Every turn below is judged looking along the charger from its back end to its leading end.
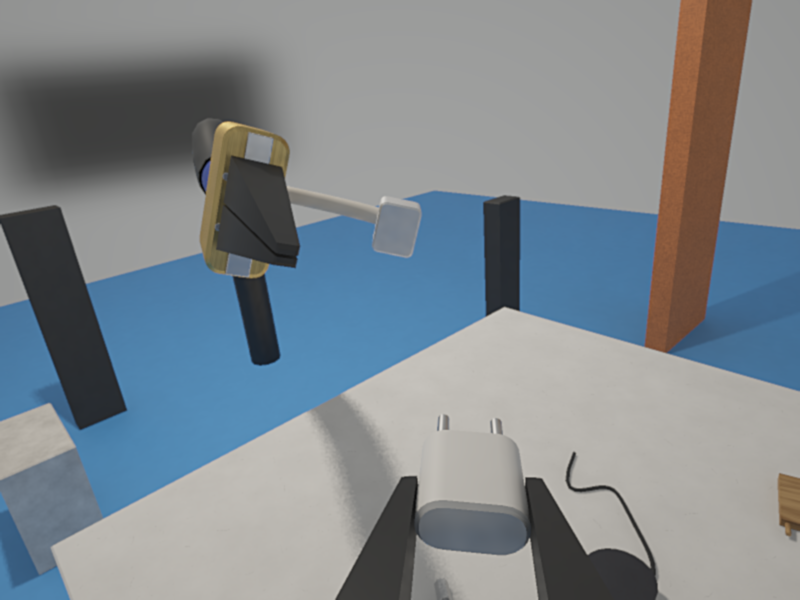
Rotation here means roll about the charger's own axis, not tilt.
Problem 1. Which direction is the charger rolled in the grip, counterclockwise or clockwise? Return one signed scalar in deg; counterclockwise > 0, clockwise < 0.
-5
